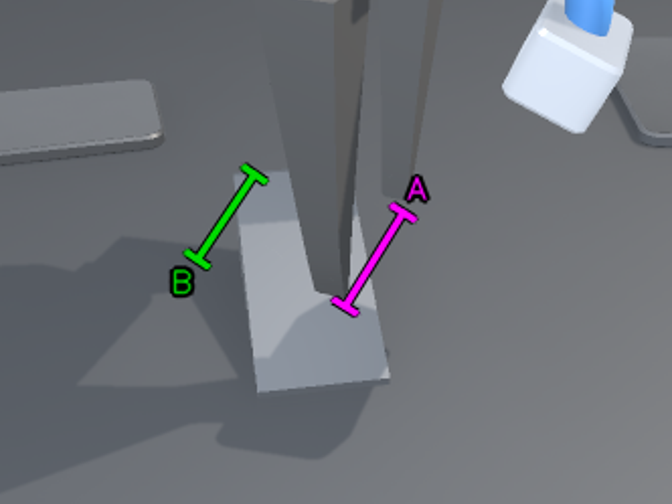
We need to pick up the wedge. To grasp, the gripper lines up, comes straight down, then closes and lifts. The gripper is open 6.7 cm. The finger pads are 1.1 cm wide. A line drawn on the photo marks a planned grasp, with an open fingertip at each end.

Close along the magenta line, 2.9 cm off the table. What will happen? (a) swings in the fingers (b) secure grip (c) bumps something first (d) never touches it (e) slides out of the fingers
d
